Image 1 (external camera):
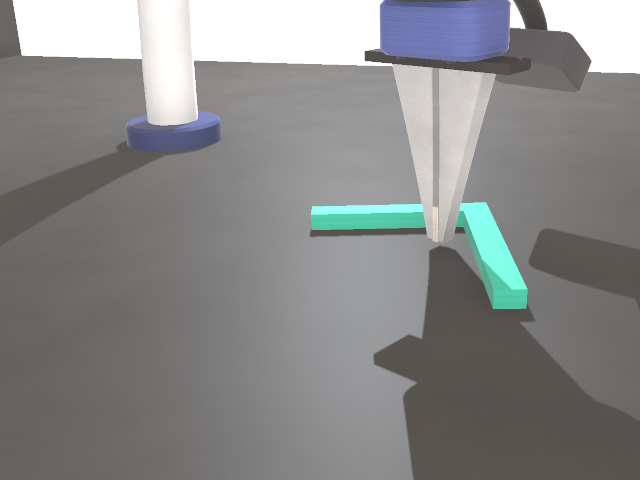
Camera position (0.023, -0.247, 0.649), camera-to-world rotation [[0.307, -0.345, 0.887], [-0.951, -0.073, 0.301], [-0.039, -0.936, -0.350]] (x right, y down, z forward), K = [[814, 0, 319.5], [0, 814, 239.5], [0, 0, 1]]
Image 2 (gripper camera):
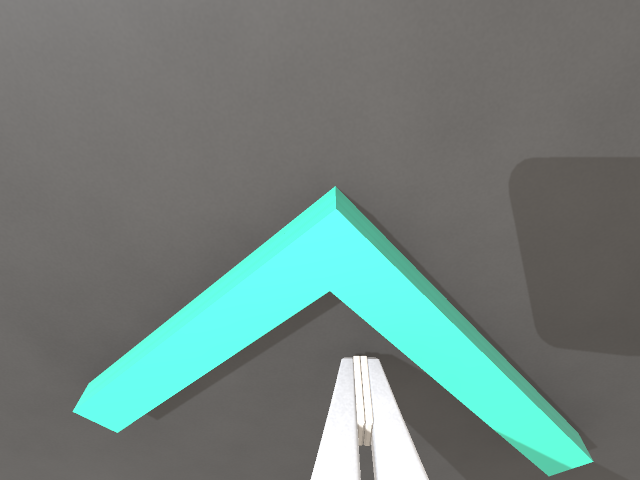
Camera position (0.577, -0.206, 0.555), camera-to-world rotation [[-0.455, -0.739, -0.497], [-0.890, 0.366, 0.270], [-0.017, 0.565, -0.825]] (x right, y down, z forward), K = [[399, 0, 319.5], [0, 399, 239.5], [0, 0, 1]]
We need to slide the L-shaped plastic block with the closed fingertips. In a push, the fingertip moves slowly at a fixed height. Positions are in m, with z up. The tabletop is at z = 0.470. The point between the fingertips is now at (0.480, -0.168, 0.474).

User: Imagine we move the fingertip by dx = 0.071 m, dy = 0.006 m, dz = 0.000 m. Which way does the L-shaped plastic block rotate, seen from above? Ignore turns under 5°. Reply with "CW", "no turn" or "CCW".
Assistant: no turn
